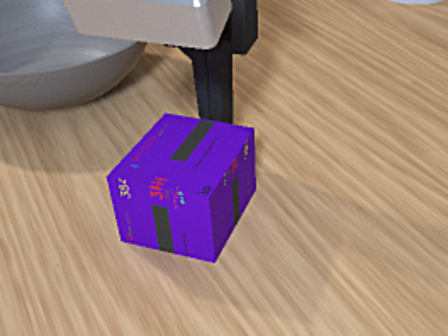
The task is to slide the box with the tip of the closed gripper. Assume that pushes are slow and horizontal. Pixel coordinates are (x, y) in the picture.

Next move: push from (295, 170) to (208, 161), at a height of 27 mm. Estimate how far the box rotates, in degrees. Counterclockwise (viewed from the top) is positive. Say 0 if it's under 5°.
18
